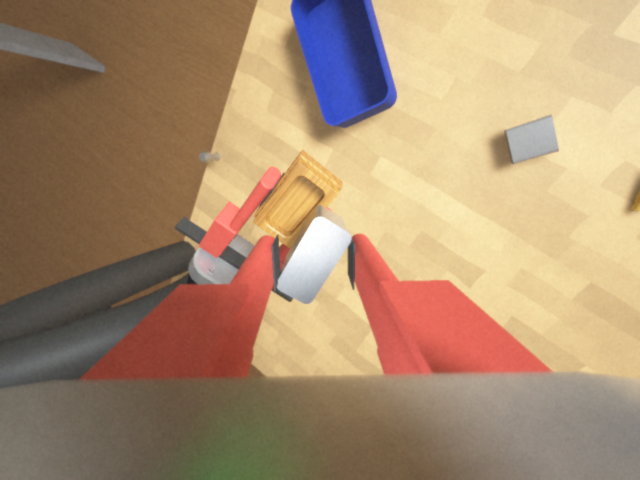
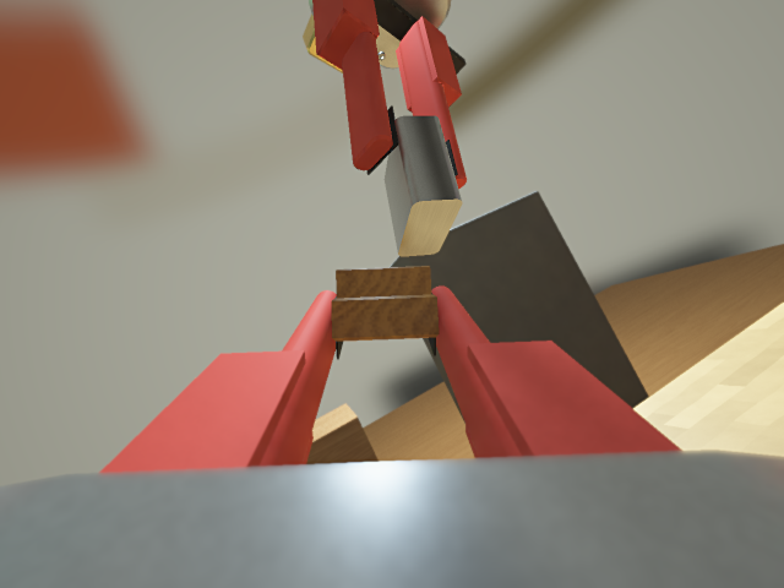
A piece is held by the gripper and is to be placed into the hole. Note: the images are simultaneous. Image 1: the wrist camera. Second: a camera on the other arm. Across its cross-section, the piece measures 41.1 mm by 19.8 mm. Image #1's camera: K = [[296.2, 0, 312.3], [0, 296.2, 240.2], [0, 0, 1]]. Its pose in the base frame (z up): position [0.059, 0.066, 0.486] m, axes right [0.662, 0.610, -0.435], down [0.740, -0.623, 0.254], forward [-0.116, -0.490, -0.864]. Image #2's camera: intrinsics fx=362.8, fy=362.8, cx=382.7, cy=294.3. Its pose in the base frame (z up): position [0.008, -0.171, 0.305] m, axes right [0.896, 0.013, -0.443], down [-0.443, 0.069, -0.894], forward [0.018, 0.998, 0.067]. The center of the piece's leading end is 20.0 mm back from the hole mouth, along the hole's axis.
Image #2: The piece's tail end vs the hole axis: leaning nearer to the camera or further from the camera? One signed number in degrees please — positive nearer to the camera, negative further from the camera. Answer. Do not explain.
-15
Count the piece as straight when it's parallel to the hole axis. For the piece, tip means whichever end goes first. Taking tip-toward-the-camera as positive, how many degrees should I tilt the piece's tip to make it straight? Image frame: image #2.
-15 degrees
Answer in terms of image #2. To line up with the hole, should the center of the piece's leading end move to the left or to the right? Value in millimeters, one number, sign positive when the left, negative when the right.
19
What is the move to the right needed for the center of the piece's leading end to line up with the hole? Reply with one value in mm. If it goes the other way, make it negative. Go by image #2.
-19
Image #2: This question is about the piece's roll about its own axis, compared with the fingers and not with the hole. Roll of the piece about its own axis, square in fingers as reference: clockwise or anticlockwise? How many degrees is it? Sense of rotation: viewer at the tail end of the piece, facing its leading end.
32° clockwise
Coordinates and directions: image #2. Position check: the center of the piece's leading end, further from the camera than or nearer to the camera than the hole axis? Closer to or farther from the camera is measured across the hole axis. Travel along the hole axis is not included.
further
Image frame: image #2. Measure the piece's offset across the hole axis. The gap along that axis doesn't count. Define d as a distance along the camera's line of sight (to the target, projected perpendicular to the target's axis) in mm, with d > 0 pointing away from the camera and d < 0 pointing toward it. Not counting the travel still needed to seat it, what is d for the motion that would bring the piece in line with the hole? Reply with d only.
-1
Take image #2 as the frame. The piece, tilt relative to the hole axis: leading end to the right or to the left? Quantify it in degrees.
7° right
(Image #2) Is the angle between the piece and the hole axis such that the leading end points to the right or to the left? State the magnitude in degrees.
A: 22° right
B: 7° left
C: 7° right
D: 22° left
C
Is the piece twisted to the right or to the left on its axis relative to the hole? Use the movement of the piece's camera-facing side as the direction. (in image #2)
right
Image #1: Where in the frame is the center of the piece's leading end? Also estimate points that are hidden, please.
(314, 240)
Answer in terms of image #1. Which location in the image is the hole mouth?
(293, 208)
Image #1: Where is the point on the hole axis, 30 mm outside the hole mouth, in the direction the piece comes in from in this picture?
(285, 230)
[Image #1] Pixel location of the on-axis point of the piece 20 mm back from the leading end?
(313, 249)
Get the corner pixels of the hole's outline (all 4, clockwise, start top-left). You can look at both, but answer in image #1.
(300, 174), (326, 195), (288, 239), (263, 221)
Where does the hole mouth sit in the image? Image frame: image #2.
(383, 280)
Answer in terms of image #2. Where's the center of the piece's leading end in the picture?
(427, 231)
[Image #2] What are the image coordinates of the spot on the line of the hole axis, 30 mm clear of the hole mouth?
(380, 209)
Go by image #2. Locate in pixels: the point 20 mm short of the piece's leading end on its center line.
(418, 192)
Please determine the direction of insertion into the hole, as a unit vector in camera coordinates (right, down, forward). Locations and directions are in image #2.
[0.04, 0.99, -0.13]
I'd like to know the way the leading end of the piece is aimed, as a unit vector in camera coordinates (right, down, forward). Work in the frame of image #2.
[0.15, 0.91, -0.38]
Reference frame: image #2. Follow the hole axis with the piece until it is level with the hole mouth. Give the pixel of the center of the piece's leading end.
(429, 278)
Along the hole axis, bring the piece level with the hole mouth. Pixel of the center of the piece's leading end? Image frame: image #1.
(316, 225)
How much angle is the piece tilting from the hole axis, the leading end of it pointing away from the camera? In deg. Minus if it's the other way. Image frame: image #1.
16
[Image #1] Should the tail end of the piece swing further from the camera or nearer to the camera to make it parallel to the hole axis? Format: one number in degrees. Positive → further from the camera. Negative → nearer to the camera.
16
